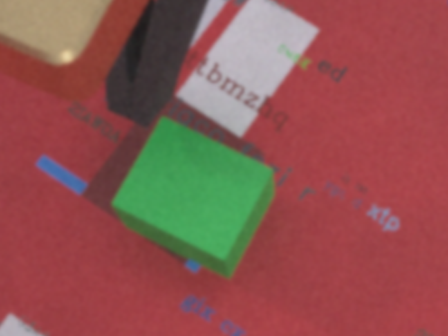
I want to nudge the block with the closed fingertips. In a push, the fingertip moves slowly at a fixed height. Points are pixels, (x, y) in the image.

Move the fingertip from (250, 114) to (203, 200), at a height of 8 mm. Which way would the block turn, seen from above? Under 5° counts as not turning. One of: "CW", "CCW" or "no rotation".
no rotation
